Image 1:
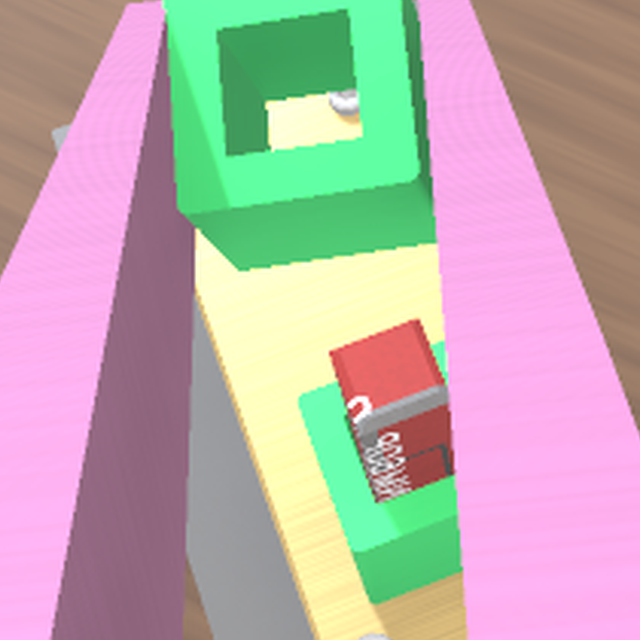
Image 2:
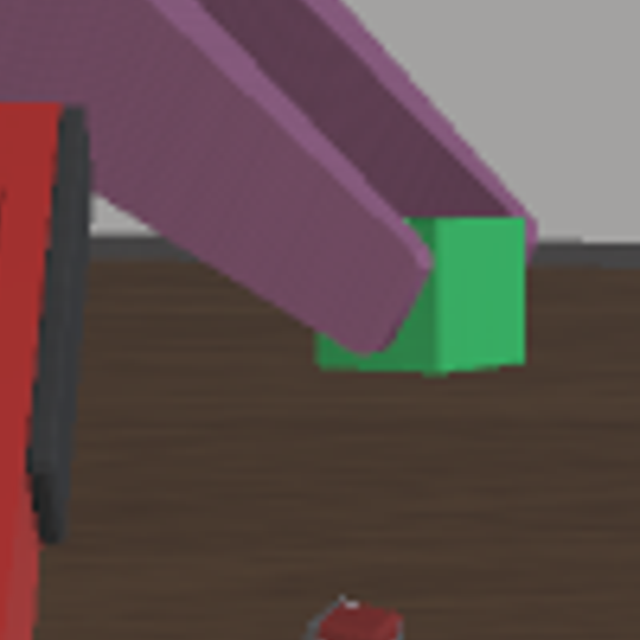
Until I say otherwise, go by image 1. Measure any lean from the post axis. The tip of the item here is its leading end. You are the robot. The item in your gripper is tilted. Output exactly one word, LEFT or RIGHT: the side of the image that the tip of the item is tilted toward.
RIGHT

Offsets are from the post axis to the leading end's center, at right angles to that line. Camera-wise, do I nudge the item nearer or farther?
nearer

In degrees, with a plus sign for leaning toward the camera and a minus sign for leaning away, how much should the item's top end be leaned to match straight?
-10°

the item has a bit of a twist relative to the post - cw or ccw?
cw
